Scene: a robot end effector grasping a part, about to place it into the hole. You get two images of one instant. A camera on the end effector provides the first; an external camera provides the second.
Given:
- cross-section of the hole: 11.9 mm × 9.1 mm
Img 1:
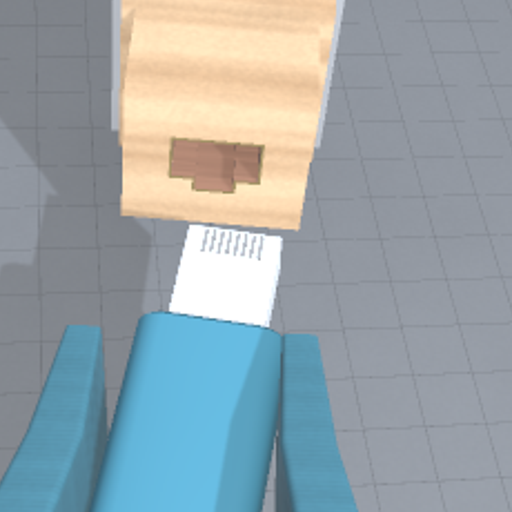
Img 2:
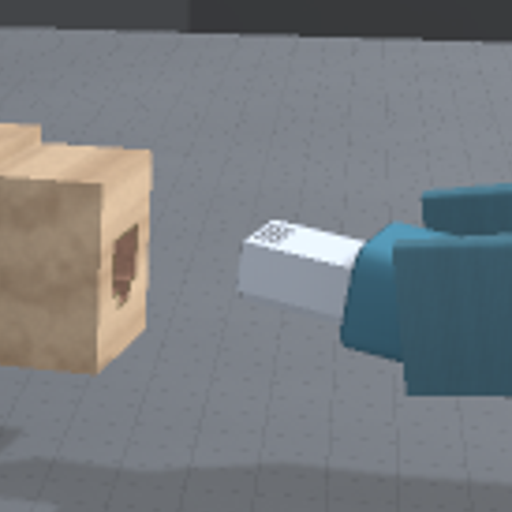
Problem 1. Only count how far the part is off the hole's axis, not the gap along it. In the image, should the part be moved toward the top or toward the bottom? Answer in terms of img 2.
Bottom

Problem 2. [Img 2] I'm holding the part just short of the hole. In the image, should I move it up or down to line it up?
down

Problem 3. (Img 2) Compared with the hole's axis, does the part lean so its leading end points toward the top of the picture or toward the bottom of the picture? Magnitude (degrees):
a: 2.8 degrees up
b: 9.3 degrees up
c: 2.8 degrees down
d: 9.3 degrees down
b

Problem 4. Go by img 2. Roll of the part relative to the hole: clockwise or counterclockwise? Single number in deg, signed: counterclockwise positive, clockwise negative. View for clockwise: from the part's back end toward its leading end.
3.7

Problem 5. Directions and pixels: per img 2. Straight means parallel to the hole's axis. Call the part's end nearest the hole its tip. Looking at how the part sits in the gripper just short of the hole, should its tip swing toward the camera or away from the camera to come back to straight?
Its tip should swing 5.3° toward the camera.

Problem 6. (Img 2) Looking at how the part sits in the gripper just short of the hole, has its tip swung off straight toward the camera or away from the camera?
Its tip has swung 5.3° away from the camera.

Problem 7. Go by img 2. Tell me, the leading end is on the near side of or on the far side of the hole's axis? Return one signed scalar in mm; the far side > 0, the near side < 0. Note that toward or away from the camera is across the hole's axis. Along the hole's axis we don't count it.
3
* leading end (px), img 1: (236, 244)
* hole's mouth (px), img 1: (215, 161)
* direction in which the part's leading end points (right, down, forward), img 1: [0.17, -0.80, 0.57]
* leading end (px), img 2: (253, 253)
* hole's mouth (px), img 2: (125, 259)
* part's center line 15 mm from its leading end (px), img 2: (365, 282)
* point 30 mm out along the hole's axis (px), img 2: (357, 279)
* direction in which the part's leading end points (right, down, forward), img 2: [-0.87, -0.25, 0.43]
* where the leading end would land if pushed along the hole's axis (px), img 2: (131, 243)
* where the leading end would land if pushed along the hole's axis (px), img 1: (241, 155)

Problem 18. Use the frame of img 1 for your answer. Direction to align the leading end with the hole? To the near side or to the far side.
far side

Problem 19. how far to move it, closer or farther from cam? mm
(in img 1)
farther, 1 mm
